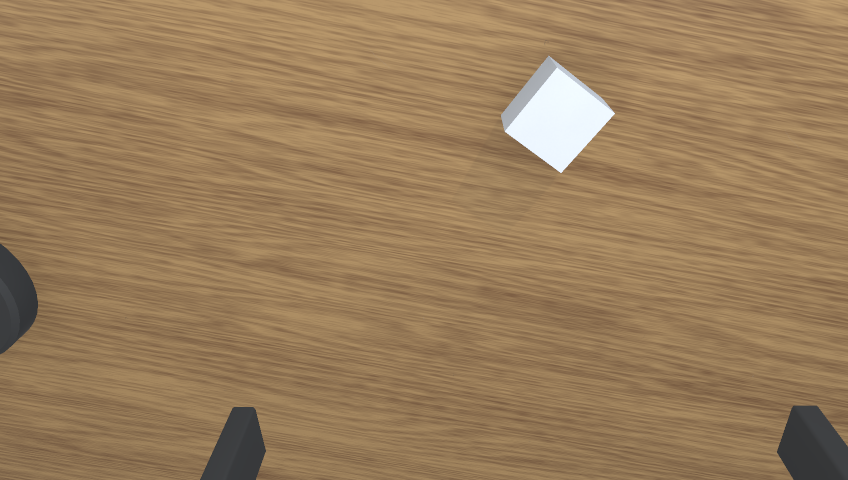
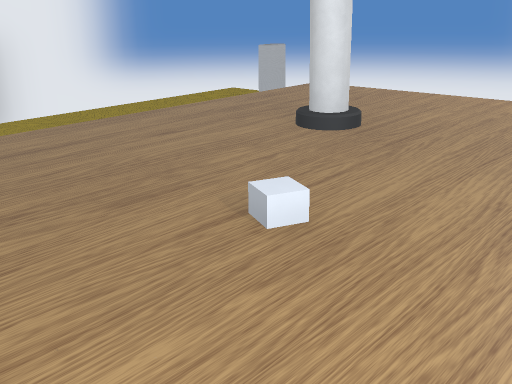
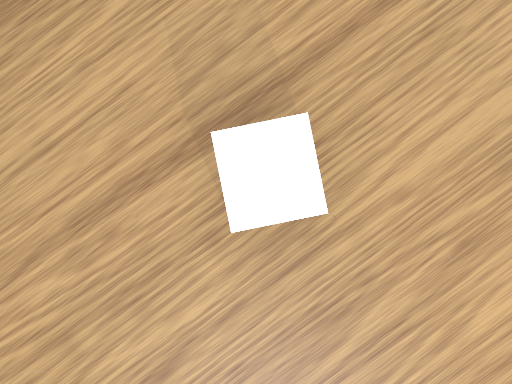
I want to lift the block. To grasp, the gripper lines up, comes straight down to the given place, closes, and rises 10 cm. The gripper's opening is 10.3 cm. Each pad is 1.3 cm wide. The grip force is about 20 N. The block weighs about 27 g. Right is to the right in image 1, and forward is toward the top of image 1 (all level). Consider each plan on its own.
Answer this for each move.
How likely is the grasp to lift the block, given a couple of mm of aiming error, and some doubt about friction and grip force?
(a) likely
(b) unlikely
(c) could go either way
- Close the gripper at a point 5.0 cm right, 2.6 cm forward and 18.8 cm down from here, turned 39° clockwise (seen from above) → c
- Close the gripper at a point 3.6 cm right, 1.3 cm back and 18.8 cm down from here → b
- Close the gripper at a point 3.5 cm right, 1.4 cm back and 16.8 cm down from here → b
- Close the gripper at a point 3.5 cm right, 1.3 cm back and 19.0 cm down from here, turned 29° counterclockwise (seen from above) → b
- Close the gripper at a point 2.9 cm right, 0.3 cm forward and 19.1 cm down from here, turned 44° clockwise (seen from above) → a
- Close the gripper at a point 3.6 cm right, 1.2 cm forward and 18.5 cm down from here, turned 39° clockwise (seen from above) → a
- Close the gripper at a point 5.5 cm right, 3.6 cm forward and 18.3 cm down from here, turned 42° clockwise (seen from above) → b
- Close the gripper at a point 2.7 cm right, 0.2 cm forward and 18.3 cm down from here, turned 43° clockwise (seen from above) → a
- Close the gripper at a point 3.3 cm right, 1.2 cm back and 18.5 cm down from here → b
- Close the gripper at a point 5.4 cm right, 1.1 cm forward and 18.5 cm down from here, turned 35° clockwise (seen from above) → a
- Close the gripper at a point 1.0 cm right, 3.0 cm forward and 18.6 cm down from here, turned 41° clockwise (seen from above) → a
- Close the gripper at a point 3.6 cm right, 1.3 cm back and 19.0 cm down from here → b
